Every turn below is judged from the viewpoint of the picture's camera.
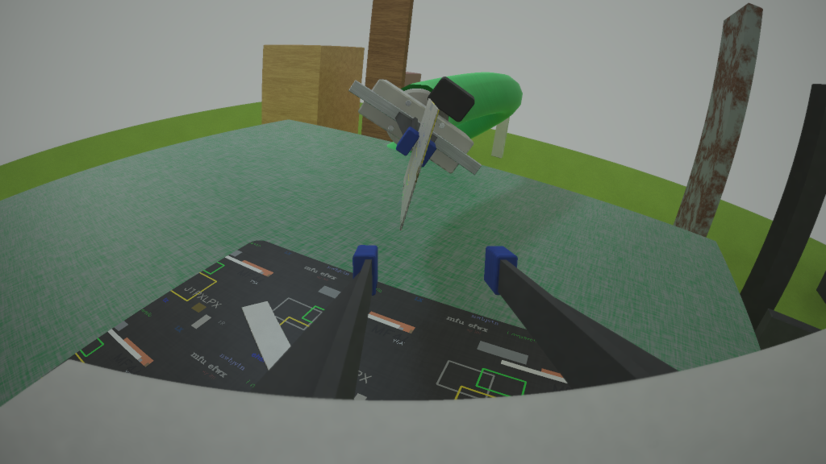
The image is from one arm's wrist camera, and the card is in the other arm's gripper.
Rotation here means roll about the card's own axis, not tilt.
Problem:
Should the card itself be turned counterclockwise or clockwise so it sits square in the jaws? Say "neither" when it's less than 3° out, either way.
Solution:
Clockwise
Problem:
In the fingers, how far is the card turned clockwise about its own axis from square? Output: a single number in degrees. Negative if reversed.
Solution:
-18
